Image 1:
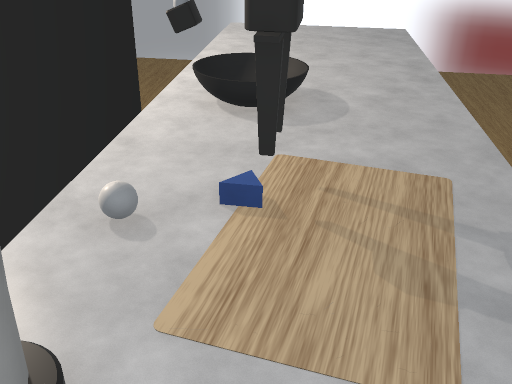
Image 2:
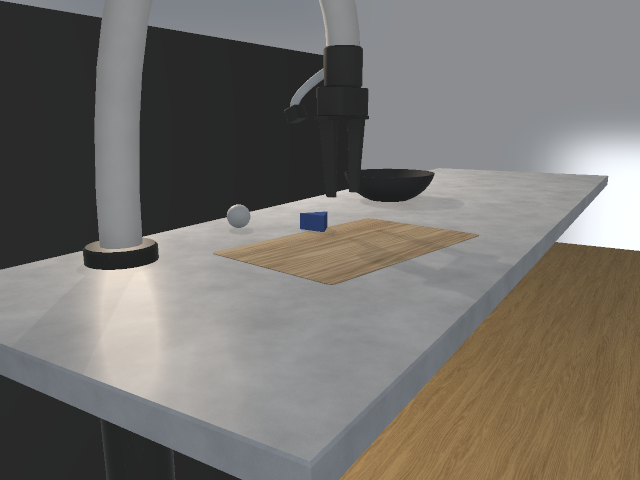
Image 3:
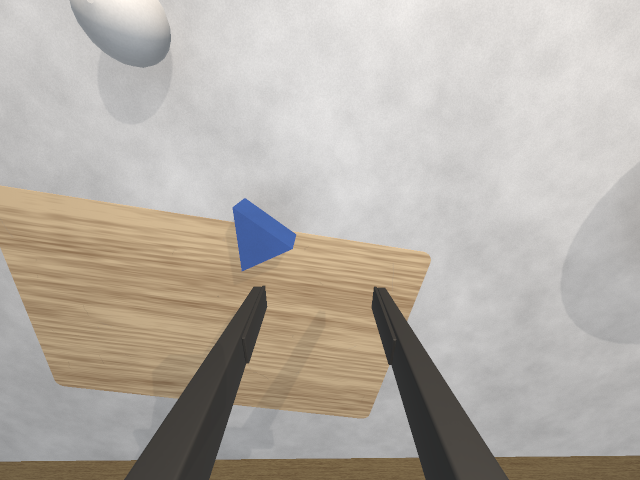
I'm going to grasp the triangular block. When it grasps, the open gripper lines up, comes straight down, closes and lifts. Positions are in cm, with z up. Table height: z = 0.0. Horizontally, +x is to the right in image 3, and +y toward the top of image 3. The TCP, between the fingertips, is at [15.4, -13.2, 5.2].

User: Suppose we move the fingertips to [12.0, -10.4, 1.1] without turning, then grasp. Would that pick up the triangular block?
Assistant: Yes

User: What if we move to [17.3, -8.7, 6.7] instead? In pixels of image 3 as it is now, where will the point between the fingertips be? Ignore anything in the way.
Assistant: [360, 234]

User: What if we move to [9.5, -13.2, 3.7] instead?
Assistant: [229, 281]
